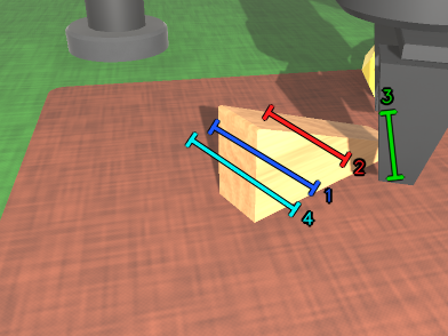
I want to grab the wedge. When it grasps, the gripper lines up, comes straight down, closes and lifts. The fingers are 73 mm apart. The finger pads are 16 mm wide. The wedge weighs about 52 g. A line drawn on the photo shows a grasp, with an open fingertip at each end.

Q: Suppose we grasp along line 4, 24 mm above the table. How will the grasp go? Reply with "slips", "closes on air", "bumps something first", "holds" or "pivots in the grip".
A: holds
